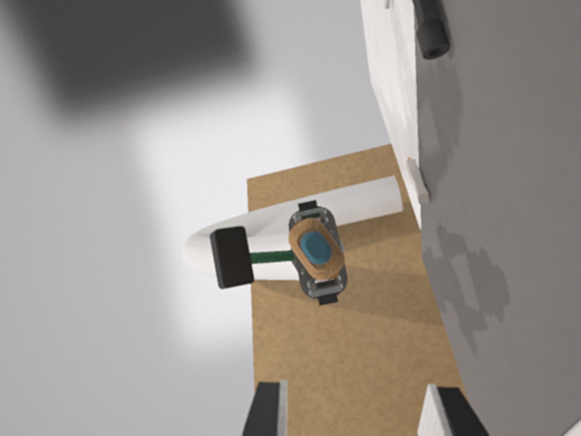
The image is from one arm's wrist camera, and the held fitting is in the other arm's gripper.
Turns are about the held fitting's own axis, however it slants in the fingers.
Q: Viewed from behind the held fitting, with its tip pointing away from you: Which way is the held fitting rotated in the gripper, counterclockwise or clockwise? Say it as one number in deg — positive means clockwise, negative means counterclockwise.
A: 24
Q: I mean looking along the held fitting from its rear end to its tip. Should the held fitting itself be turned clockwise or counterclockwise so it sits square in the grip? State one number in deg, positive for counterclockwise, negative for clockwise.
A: 24
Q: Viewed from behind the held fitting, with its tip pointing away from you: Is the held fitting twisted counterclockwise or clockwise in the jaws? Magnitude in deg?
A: clockwise, 24°
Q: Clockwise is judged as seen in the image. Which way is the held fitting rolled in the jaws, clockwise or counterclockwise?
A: counterclockwise
